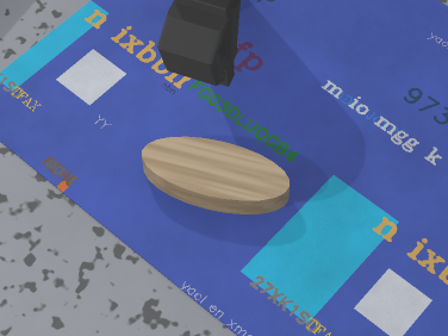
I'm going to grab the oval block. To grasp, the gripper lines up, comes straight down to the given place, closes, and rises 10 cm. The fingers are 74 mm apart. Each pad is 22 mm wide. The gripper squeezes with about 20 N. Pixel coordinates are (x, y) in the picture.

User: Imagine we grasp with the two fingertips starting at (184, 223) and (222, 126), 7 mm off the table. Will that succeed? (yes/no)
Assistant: yes
